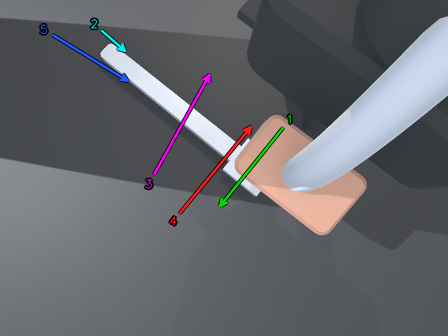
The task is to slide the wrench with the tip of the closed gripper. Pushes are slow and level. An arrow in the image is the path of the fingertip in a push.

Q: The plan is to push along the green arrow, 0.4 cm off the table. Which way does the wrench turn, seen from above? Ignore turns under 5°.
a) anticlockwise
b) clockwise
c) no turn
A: b
